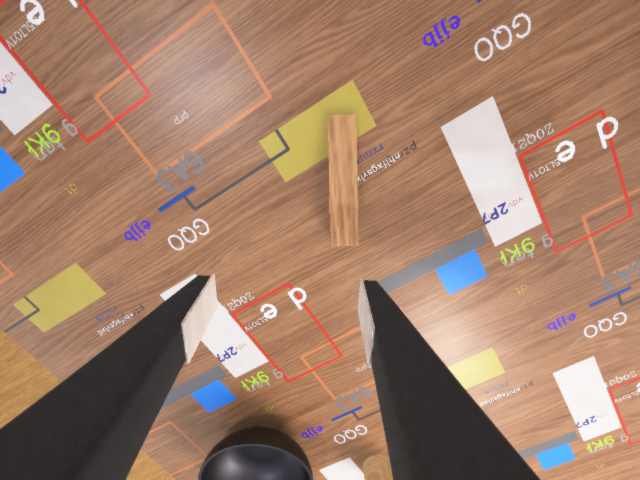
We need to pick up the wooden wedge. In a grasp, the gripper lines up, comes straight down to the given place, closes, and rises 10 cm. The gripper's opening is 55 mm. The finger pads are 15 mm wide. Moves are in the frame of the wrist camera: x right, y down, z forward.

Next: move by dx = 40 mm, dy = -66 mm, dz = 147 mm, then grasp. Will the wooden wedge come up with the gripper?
Yes
